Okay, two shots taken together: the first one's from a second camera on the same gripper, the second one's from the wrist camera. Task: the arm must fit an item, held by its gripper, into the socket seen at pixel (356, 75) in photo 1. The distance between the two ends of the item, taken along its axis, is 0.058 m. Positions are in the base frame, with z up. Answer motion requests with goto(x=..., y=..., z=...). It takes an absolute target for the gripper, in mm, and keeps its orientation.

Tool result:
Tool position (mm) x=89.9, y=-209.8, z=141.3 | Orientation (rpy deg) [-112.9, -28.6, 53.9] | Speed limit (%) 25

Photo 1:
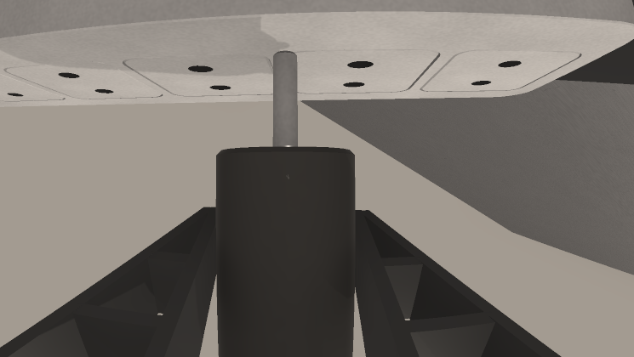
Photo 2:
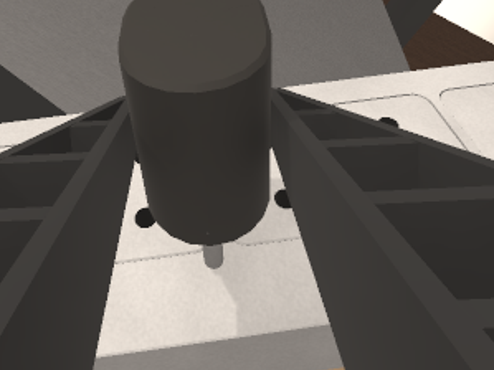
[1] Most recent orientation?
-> [-112.9, -28.6, 53.9]
